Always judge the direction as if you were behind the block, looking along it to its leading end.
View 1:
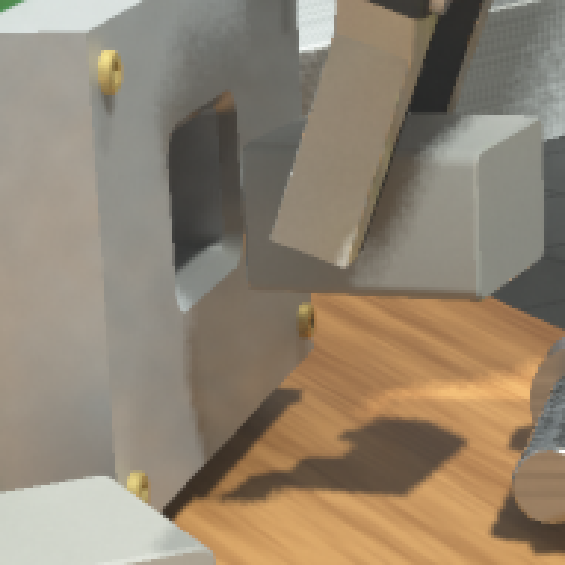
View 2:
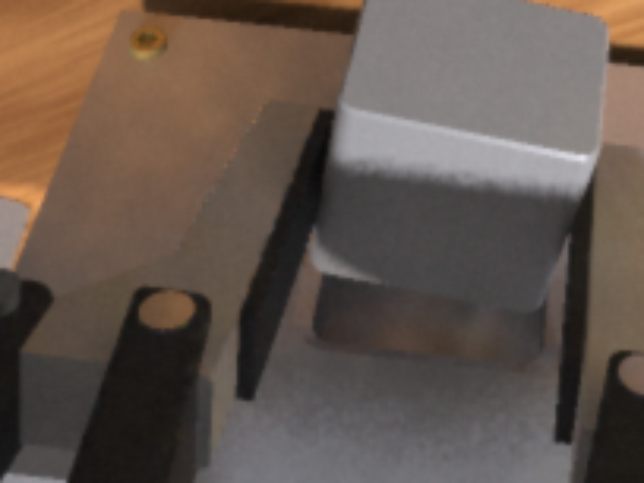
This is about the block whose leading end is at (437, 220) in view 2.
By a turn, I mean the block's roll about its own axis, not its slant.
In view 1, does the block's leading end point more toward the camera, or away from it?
Away
